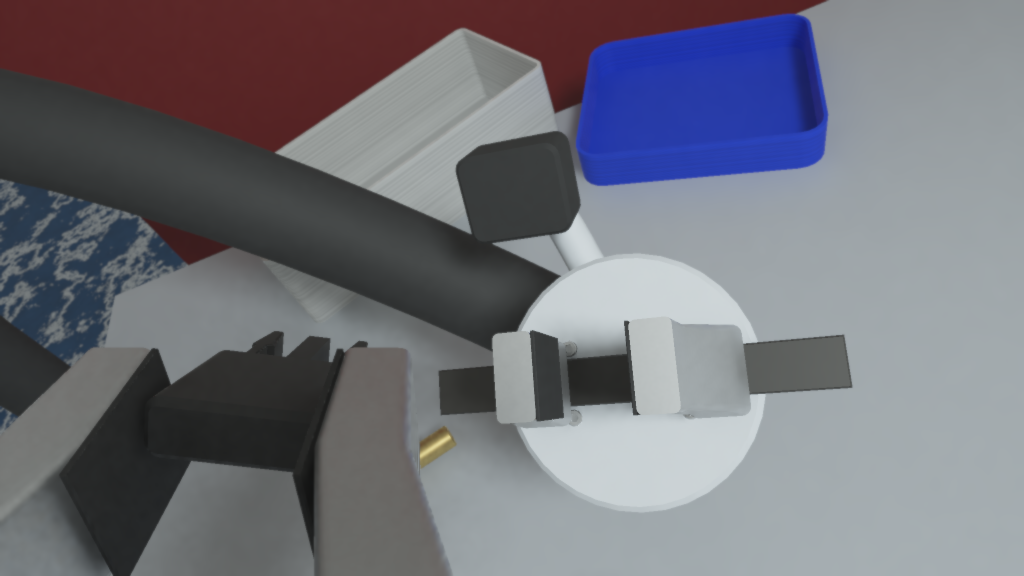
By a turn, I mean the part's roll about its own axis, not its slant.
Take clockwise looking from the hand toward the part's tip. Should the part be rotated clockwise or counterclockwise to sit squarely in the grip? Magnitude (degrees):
7.0° counterclockwise
